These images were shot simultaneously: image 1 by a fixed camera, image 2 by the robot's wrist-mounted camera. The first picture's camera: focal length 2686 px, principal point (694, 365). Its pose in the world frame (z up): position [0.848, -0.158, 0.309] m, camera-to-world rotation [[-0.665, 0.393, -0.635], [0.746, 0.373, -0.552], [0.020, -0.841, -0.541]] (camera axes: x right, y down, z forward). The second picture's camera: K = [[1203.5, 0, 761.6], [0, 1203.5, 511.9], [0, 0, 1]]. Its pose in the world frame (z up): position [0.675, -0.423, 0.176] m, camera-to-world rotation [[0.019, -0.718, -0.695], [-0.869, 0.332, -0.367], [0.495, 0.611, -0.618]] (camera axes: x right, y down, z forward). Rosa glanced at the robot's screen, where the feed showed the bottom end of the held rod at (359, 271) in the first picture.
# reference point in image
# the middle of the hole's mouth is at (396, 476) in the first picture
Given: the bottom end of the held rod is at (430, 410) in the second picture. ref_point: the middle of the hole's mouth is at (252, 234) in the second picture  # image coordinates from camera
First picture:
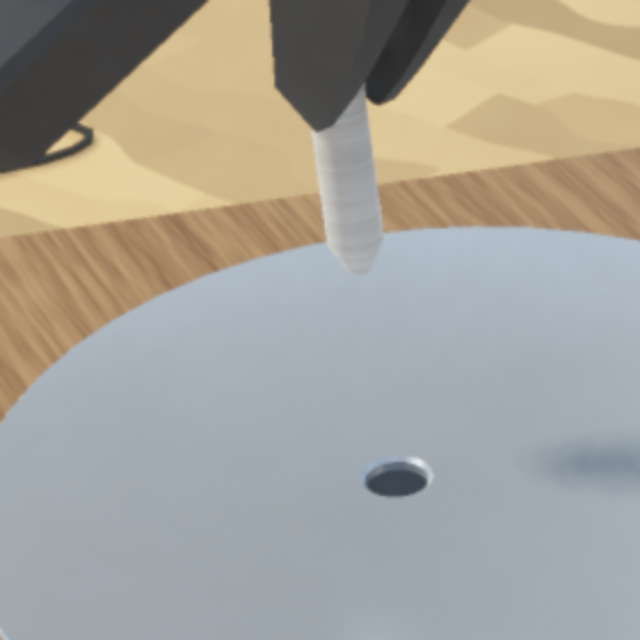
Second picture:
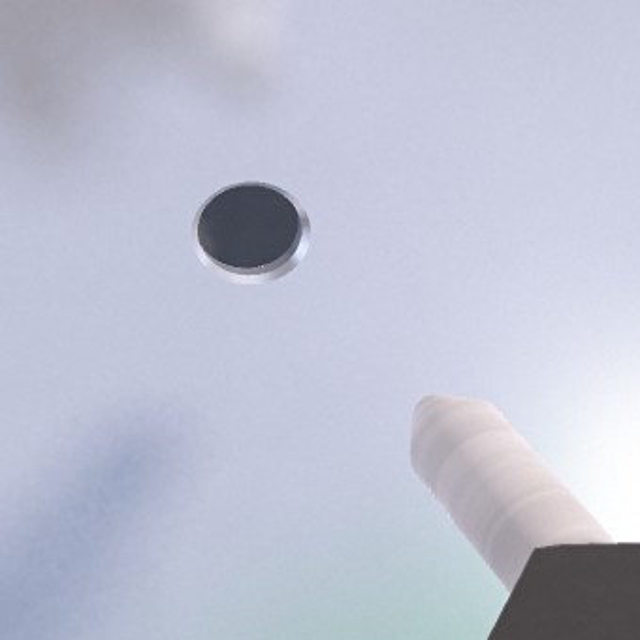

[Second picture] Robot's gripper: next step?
Swing the held rod's back end 7° to the left, pivoting on its tip. Shift the held rod 7 mm to the left and 2 mm nearer to the camera. Then slide it straight in.

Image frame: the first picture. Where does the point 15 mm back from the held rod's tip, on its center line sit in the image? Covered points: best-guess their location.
(348, 185)

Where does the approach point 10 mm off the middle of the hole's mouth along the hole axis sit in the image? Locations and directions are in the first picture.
(394, 426)

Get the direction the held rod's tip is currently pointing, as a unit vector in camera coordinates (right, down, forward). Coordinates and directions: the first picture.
[0.06, 0.88, 0.46]

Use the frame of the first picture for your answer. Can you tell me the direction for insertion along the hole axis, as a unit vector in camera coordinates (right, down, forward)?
[-0.02, 0.84, 0.54]

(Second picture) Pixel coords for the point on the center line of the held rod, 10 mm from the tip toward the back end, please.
(482, 471)

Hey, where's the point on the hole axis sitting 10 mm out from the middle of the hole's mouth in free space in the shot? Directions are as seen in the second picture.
(275, 281)

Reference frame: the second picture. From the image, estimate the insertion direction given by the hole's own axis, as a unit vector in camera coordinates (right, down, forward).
[-0.49, -0.61, 0.62]

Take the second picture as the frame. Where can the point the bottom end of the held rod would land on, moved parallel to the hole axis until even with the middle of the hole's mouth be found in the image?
(322, 224)

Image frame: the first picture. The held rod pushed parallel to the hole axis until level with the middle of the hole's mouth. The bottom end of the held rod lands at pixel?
(370, 457)
